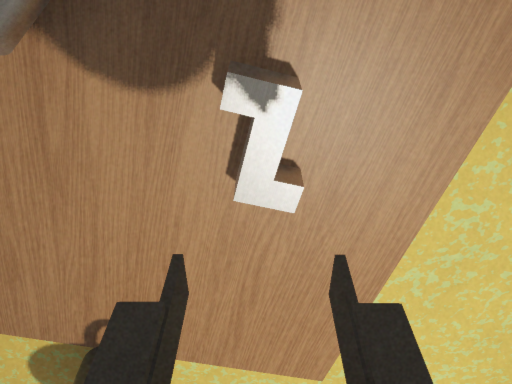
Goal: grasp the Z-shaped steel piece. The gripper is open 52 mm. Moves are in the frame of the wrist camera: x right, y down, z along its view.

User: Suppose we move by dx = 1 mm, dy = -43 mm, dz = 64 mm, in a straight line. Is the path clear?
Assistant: Yes
